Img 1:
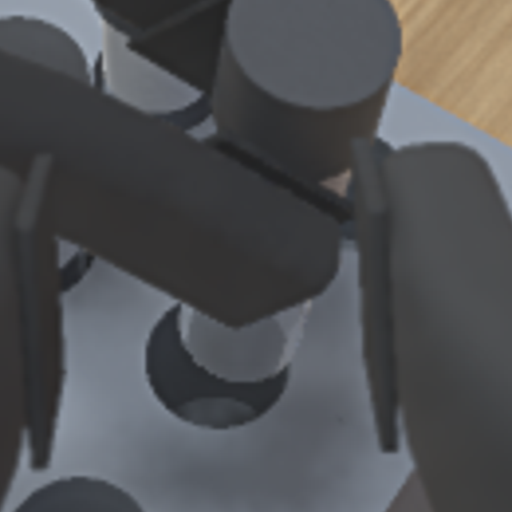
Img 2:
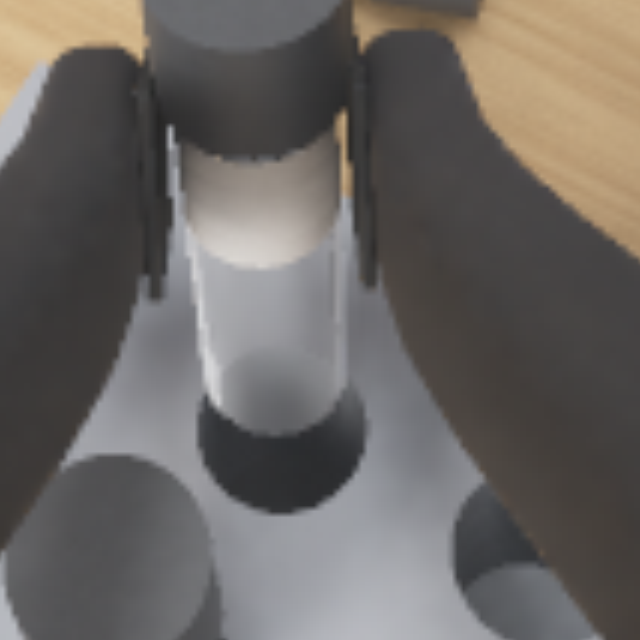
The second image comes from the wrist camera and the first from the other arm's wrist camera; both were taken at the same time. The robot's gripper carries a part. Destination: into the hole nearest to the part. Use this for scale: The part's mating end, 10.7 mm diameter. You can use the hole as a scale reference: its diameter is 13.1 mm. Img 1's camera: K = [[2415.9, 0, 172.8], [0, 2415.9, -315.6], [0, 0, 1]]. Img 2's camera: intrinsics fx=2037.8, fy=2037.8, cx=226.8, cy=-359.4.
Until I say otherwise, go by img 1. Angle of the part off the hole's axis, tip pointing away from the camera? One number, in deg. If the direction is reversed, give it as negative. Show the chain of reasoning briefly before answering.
Tip at (238, 329)
30 mm back along its center line: (283, 156)
If it were straight, that would be at (246, 149)
The difference has a component of 3.9 px toward the camera
At about 11.12 px/mm, that's 3.9 / 11.12 = 0.4 mm
Its rear end leans asin(0.4 / 30) = 1° that way, so its tip points away from the camera
So: 1
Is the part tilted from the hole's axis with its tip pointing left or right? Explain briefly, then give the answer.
Tip at (238, 329)
30 mm back along its center line: (283, 156)
If it were straight, that would be at (246, 149)
The difference has a component of 36.6 px right
At about 12.76 px/mm, that's 36.6 / 12.76 = 2.9 mm
Its rear end leans asin(2.9 / 30) = 6° that way, so its tip points left
So: Left
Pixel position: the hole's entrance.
(217, 359)
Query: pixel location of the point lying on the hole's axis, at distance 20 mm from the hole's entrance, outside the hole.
(221, 248)
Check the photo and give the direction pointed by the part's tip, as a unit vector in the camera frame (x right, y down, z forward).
[-0.09, 0.65, 0.75]
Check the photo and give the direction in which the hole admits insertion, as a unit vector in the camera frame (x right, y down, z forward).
[0.00, 0.67, 0.74]
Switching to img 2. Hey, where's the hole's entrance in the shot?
(281, 427)
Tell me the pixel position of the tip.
(275, 374)
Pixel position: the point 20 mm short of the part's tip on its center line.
(263, 225)
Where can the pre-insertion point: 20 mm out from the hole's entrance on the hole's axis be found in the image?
(269, 312)
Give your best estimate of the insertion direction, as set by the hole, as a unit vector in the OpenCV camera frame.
[0.06, 0.68, 0.73]
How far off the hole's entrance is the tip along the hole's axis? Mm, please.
5.6 mm
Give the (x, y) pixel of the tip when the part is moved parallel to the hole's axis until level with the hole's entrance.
(278, 404)
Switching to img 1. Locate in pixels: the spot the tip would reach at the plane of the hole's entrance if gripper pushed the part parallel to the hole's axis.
(237, 359)
